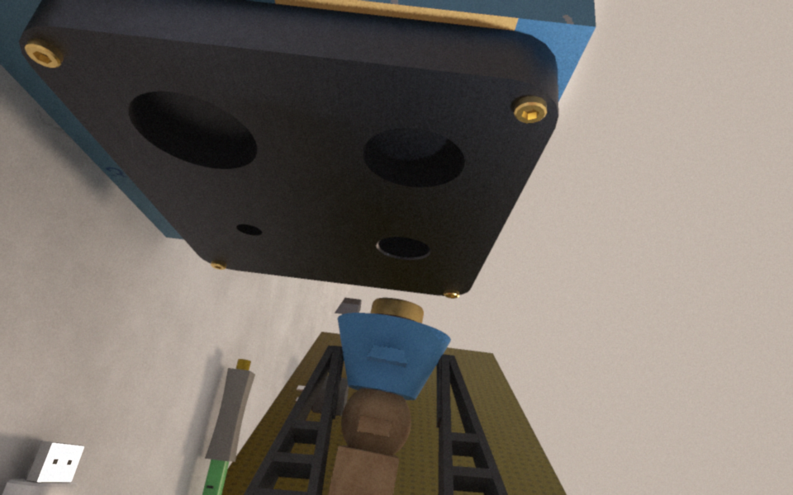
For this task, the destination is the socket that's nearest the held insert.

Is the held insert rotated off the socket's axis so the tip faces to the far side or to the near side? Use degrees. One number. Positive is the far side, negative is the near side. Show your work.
If it were straight, the held insert would be seen about 73° from end-on
It's seen about 75° from end-on
Its back end leans 75 - 73 = 2° to the far side, so its tip points to the near side
Final answer: -2
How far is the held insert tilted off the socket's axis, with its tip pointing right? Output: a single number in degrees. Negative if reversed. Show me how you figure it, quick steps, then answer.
Tip at (398, 305)
30 mm back along its center line: (373, 436)
If it were straight, that would be at (382, 438)
The difference has a component of 9.1 px left
At about 4.61 px/mm, that's 9.1 / 4.61 = 2.0 mm
Its back end leans asin(2.0 / 30) = 4° that way, so its tip points right
Final answer: +4
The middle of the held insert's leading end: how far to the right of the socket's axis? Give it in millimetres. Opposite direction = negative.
+0.5
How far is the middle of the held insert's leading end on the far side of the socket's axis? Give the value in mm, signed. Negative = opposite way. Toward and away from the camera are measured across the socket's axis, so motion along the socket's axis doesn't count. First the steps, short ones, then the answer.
Tip at (398, 305), socket at (403, 248)
Gap along the axis ≈ 20.0 mm
Pushed straight in, it lands at (407, 231)
Its miss has a component of 17.7 px to the near side
Scale that way ≈ 1.56 px/mm
Offset = 17.7 / 1.56 = 11.3 mm
Final answer: -11.3
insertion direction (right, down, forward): [0.12, -0.91, 0.40]
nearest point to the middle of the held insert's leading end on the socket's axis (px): (394, 318)
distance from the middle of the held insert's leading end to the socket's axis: 11.4 mm
